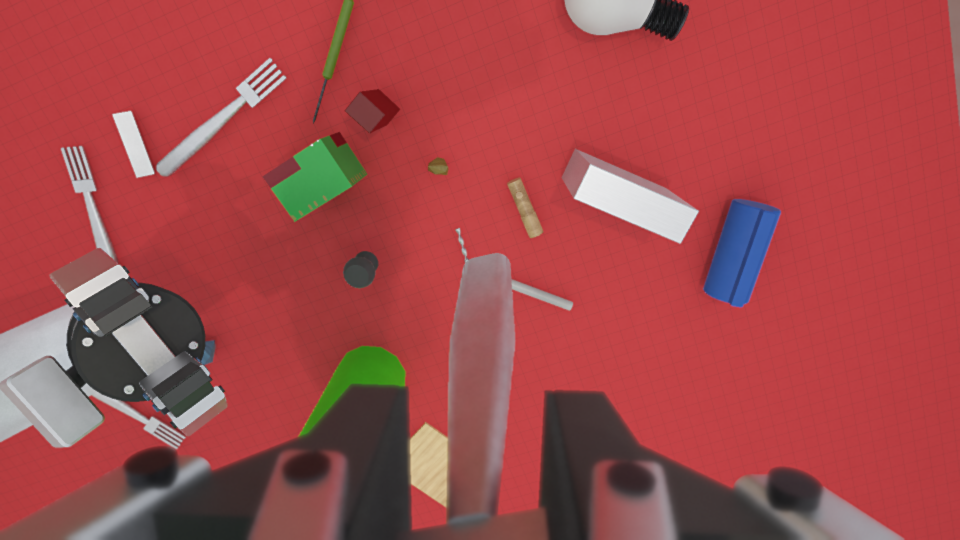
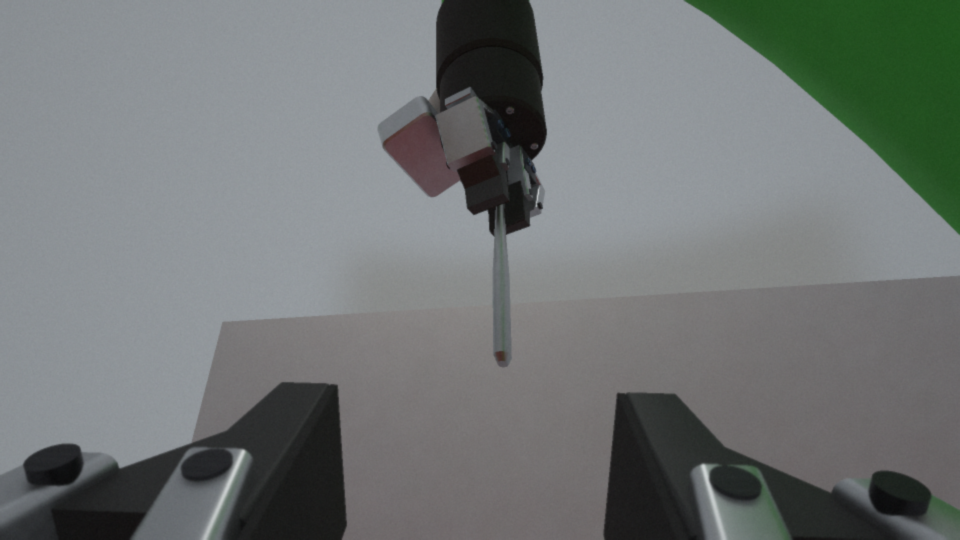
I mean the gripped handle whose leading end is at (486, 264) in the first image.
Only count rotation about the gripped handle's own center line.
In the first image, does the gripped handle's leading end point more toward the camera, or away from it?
away
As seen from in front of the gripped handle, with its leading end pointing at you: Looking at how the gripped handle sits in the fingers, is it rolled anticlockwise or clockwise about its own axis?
clockwise
